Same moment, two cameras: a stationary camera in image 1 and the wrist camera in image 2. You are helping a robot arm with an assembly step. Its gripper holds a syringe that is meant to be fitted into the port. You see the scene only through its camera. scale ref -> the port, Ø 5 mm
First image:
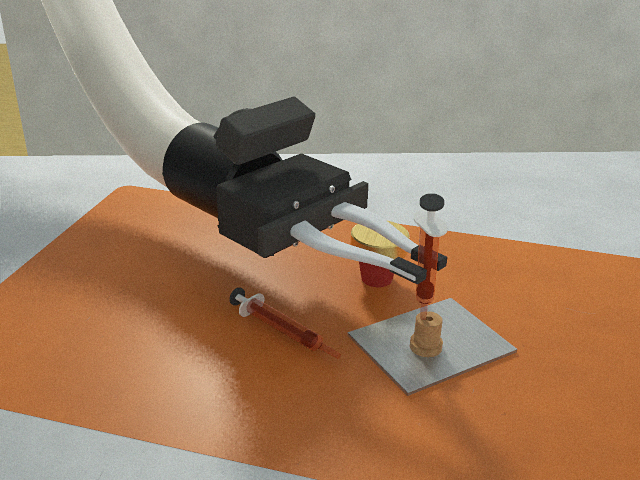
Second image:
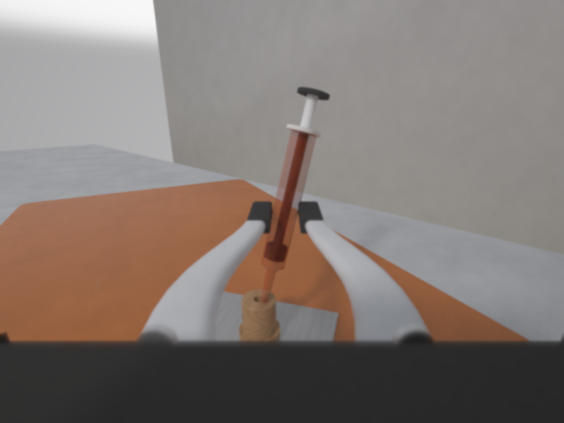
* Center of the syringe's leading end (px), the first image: (423, 317)
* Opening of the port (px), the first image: (429, 318)
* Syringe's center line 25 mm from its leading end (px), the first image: (425, 291)
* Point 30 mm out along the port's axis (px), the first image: (434, 278)
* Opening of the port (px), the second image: (258, 298)
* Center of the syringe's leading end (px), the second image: (264, 301)
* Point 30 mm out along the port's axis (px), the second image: (256, 243)
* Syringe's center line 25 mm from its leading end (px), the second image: (275, 253)
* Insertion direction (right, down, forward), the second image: [0.00, 0.94, 0.34]
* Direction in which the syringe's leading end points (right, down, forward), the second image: [-0.23, 0.95, 0.22]
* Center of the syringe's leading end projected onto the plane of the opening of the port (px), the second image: (264, 302)
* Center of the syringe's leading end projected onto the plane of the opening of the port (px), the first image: (423, 318)

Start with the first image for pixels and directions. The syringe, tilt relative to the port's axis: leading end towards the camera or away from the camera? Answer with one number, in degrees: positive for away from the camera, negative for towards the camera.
14

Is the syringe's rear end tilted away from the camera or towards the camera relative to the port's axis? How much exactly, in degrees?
14° towards

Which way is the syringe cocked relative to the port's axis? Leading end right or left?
Right

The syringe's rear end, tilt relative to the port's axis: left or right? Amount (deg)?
2° left
